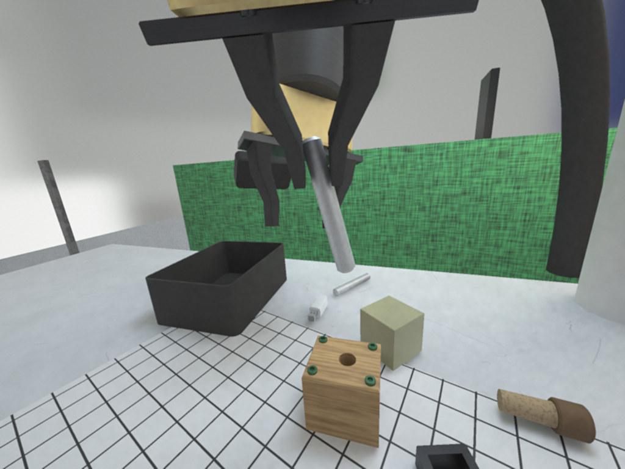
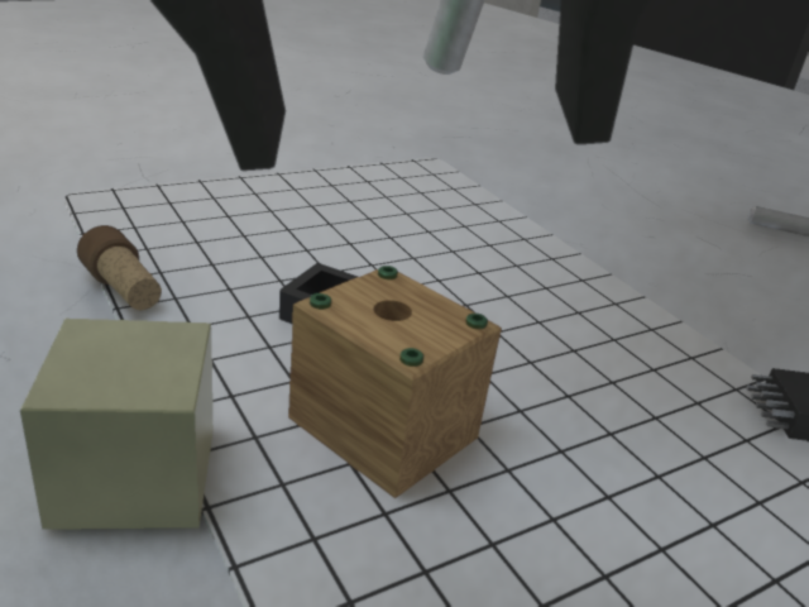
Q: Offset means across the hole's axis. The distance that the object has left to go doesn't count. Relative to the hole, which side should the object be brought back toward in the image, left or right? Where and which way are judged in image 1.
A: Left
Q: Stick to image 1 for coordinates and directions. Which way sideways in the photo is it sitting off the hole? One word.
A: right
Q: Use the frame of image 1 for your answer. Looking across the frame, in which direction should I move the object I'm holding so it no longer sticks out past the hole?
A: To the left.
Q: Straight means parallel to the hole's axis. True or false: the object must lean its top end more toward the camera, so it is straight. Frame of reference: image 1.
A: True
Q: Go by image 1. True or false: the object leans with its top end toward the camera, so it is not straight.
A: False
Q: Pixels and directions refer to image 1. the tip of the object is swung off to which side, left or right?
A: right
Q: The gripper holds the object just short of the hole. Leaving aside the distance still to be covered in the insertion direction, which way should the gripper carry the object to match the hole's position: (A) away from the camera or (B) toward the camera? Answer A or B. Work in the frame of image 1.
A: A
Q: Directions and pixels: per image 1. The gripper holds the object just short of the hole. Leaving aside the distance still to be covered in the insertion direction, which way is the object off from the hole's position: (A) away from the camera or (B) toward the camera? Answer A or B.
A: B
